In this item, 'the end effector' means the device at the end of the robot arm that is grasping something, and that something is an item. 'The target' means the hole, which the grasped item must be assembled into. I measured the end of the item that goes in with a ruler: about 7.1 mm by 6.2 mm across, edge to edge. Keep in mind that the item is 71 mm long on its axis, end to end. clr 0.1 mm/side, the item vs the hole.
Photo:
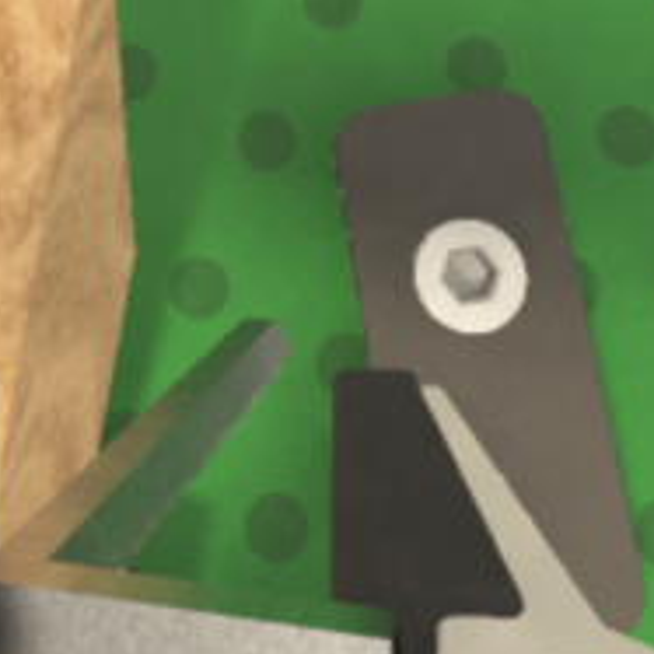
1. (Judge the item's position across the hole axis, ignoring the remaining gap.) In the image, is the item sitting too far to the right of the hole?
No

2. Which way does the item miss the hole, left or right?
left

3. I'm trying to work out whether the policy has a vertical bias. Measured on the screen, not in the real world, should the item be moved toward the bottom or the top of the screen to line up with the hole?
Top

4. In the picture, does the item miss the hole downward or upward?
It misses downward in the picture.

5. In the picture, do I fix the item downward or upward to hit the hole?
Fix it upward in the picture.

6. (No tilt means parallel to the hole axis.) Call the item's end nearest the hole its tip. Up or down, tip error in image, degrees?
Up 9°

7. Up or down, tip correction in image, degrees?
Down 9°

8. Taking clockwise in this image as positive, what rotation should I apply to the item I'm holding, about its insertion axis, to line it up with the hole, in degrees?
-10°

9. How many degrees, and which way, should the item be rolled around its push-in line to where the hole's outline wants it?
10° counterclockwise.

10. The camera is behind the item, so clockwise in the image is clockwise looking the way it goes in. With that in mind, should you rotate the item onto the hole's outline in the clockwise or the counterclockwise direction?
Rotate it in the counterclockwise direction.

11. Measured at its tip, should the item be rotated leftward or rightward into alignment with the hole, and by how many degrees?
Leftward, 11°
